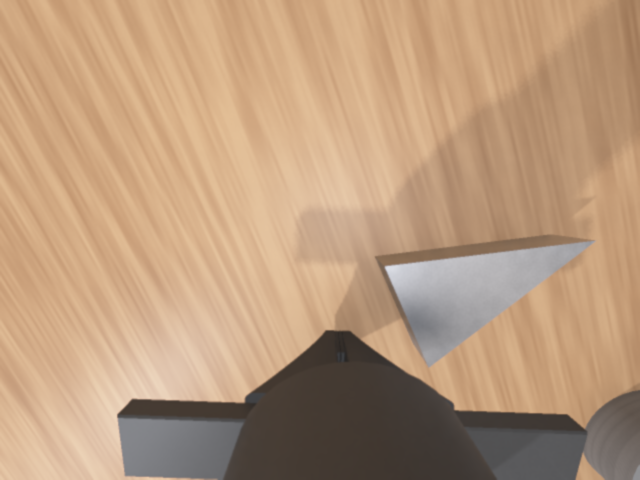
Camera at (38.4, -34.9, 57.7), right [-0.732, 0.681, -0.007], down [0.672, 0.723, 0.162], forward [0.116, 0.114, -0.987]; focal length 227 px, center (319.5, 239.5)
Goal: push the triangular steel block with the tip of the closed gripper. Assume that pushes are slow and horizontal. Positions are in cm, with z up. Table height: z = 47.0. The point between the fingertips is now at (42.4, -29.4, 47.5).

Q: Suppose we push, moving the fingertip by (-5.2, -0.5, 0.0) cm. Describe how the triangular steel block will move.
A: It slides, and turns clockwise by about 30° (seen from above).
